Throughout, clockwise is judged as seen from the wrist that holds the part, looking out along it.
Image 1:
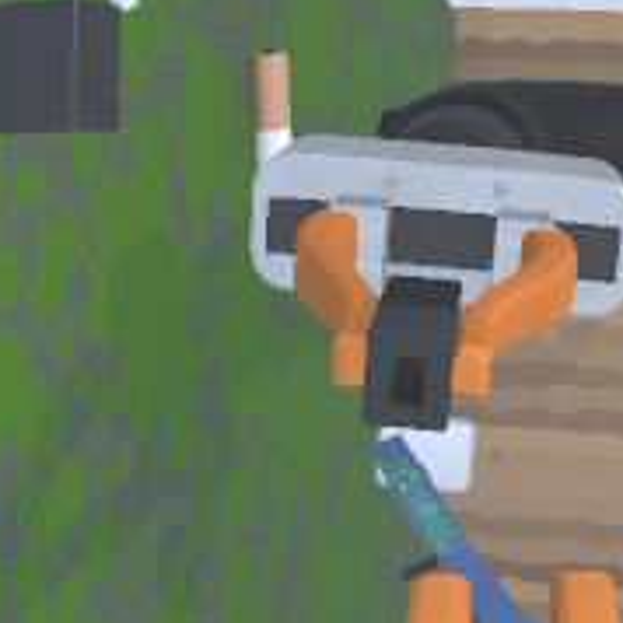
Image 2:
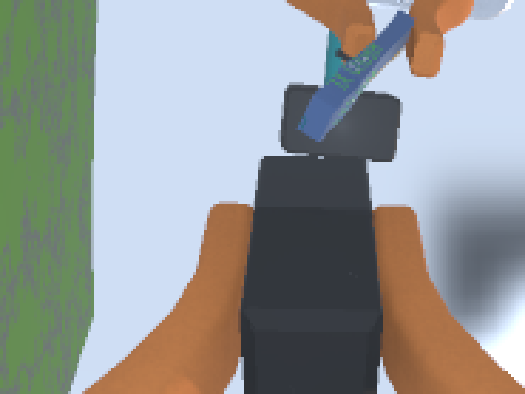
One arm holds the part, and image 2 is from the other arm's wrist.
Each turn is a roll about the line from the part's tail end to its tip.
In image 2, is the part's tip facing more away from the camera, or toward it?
Toward

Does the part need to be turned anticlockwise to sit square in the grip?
No
